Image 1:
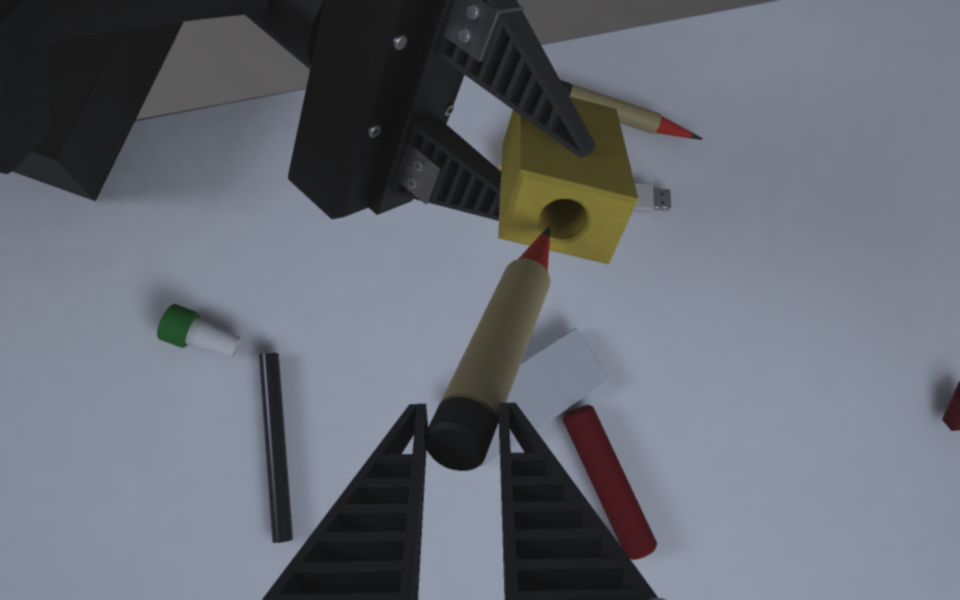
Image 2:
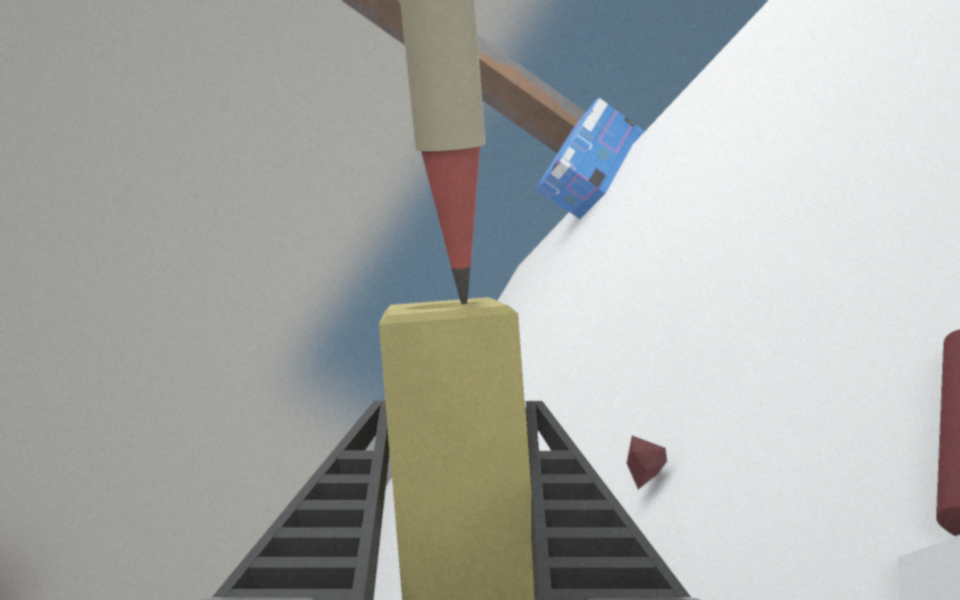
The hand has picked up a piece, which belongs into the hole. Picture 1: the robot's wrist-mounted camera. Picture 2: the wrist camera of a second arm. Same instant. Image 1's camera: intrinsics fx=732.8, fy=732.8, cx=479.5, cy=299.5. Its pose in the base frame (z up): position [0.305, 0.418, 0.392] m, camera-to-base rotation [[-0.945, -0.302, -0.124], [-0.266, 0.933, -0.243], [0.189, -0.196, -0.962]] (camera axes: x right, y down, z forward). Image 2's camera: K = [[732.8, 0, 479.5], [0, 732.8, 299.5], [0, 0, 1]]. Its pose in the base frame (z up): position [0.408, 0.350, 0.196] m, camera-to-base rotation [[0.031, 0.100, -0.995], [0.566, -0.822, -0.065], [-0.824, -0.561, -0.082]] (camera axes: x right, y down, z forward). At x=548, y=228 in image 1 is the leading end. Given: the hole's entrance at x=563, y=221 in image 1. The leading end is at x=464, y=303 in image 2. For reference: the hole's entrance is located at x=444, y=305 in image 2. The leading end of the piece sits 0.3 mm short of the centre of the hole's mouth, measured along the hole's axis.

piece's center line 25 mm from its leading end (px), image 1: x=530, y=269
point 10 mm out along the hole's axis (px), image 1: x=565, y=239
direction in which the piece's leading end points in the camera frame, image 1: [0.27, -0.53, 0.81]
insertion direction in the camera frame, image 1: [0.04, -0.62, 0.78]
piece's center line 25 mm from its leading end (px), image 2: x=452, y=175
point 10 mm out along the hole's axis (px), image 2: x=440, y=255
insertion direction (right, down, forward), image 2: [0.07, 1.00, 0.05]
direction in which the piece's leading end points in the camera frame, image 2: [0.08, 0.95, 0.29]
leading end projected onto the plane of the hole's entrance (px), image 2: x=464, y=305
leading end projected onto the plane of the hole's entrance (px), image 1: x=548, y=228
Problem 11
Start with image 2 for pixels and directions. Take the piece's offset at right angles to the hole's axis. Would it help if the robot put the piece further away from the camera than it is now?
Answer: Yes
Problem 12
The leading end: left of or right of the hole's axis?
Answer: right
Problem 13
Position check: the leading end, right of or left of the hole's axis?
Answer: right
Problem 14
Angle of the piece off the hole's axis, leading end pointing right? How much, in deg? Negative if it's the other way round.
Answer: 1
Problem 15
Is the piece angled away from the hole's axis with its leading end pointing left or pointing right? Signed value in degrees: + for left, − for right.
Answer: -1
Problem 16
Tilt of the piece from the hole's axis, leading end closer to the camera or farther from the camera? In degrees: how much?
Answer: 14° farther
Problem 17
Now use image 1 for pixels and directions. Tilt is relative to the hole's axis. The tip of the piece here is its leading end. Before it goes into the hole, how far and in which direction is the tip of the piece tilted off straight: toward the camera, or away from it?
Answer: 7° away from the camera
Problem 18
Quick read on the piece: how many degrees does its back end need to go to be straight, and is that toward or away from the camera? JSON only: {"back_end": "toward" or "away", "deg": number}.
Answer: {"back_end": "away", "deg": 7}
